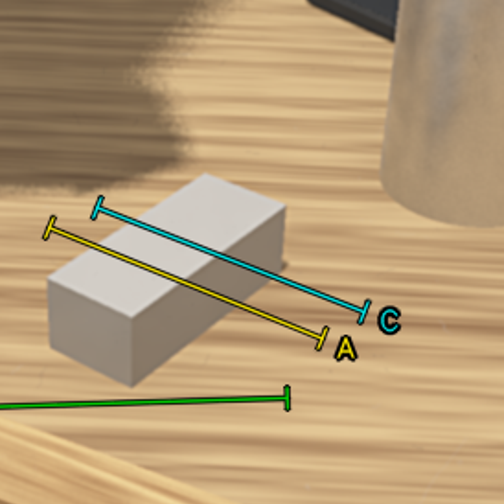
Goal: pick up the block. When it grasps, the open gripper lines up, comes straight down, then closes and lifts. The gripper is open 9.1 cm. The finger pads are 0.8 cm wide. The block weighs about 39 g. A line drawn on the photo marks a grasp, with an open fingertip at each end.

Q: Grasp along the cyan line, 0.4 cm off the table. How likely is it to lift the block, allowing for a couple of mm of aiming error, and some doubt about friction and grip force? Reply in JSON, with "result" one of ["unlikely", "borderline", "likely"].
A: {"result": "likely"}
